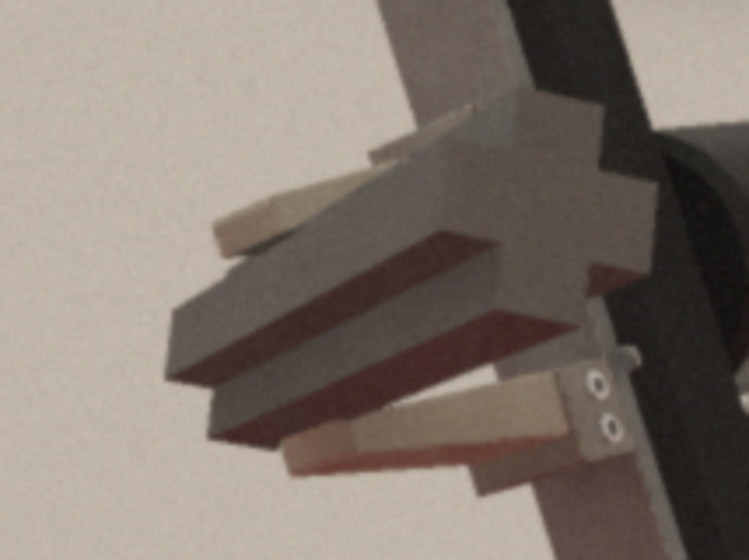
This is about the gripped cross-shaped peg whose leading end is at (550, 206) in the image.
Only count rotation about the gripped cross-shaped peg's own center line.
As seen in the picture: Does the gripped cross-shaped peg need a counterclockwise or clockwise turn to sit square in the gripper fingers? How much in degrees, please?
counterclockwise, 25 deg
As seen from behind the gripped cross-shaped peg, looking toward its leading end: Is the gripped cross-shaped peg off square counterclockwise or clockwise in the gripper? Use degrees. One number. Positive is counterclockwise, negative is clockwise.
25
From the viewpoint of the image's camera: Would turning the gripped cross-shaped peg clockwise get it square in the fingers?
no
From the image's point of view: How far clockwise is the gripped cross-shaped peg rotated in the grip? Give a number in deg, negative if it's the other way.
25
